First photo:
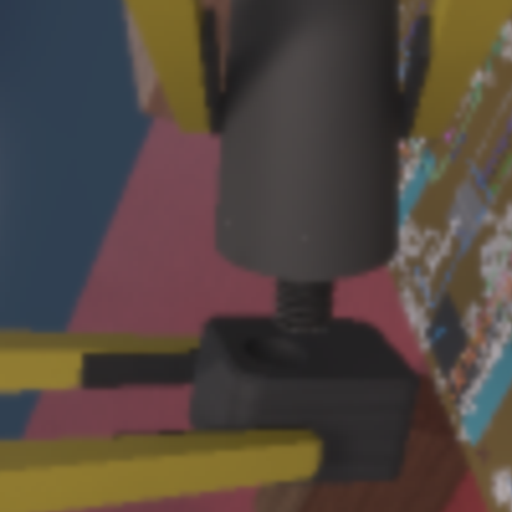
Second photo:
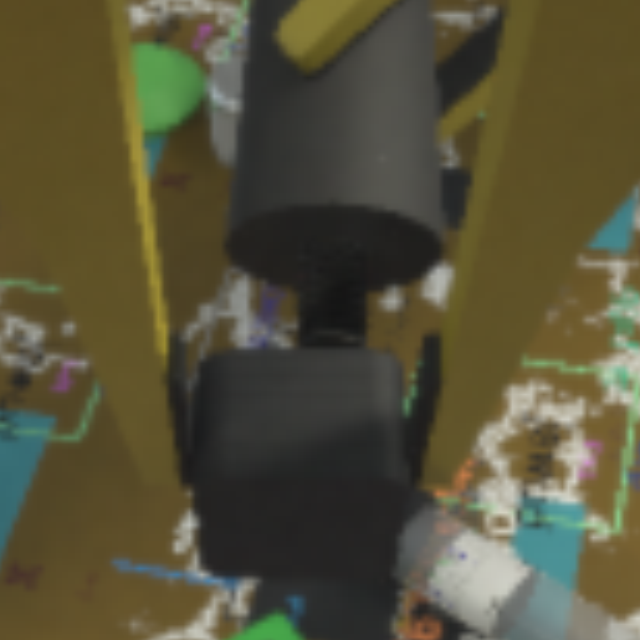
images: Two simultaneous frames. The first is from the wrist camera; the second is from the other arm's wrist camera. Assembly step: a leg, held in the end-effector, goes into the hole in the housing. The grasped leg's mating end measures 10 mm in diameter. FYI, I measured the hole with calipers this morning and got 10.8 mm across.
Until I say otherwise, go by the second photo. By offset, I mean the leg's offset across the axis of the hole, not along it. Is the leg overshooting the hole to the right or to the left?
right

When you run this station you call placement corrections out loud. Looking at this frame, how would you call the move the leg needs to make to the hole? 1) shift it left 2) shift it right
1

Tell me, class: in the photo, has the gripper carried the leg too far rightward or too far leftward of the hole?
It has carried it too far rightward.

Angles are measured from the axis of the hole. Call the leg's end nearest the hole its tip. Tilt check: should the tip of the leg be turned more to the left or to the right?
right

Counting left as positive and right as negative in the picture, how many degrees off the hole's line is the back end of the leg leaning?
-2°

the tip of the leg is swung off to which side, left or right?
left

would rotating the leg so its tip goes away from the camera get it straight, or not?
no

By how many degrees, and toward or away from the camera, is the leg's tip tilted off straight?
9 degrees, away from the camera.

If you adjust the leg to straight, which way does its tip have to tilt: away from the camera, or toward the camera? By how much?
Toward the camera, 9 degrees

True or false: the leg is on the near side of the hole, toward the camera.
False

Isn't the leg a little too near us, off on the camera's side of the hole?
No
